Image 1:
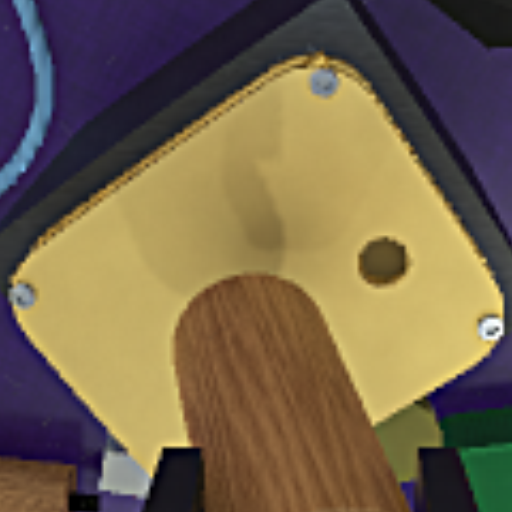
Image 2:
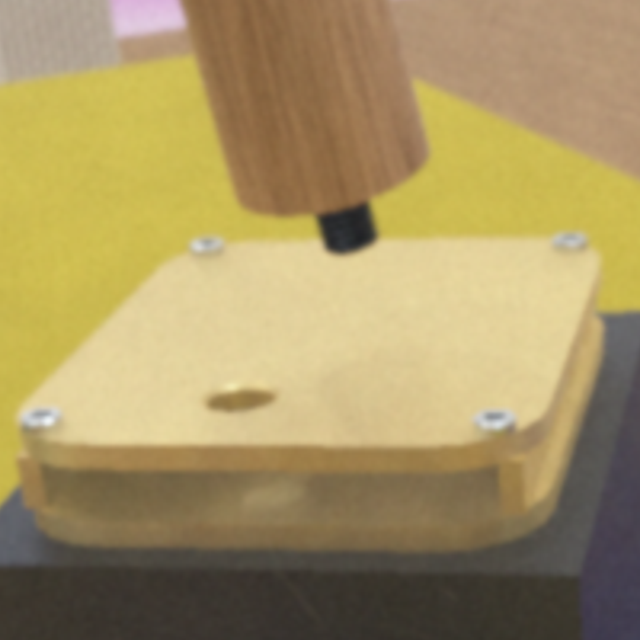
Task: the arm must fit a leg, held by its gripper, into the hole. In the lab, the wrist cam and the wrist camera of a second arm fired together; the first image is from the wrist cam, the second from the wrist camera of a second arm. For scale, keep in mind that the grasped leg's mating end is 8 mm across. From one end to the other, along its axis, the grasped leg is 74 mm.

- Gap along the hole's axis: 12.4 mm
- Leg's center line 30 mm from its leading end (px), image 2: (293,29)
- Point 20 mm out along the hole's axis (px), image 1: (392,307)
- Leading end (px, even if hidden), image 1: (241,319)
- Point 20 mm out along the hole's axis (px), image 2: (220,245)
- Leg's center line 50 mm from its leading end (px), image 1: (292,478)
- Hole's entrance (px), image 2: (240,397)
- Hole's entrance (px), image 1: (384,263)
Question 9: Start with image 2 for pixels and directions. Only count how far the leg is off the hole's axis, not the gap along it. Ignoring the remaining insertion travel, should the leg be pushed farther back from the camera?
No.
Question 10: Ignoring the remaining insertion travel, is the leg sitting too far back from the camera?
Yes.
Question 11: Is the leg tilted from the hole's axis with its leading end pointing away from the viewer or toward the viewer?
Away
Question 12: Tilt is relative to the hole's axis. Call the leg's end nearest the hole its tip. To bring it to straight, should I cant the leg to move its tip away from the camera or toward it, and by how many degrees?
Tip toward the camera, 6.6°
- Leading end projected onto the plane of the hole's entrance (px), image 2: (360,330)
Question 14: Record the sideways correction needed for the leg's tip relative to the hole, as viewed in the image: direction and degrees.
Left, 9.1°
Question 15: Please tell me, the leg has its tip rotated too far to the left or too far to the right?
Too far to the right.
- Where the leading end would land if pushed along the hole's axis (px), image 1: (245,291)
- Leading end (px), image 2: (351,243)
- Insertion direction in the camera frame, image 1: [-0.01, -0.41, 0.91]
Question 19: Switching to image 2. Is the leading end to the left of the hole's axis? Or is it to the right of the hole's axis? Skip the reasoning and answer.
Right
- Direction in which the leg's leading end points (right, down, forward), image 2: [0.21, 0.81, 0.55]
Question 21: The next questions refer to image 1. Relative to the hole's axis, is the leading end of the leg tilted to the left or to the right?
Left
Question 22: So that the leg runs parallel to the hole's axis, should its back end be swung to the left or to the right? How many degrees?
Left, 11.2°
